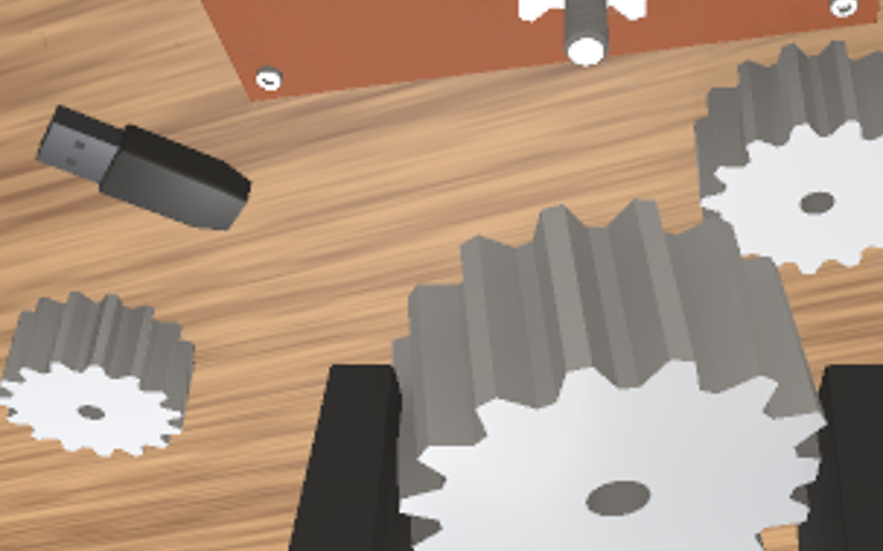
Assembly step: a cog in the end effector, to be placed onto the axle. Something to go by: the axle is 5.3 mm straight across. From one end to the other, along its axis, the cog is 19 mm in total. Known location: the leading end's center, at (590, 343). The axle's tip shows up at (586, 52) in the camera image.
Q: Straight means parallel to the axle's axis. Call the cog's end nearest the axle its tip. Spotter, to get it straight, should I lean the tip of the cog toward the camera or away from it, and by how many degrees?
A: Toward the camera, 5°
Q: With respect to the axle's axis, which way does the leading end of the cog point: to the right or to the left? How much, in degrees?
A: 7 degrees left
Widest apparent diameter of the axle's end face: 34 px
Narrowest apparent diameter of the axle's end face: 25 px
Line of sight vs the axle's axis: 43 degrees
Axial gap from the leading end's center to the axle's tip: 41.8 mm
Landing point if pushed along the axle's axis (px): (585, 53)
